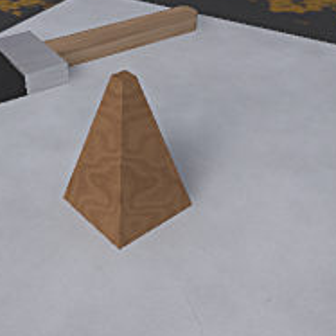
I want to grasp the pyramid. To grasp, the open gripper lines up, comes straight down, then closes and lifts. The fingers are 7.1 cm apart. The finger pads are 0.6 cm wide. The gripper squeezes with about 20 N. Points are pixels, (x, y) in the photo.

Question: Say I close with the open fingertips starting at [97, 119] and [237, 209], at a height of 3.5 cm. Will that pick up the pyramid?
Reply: Yes.
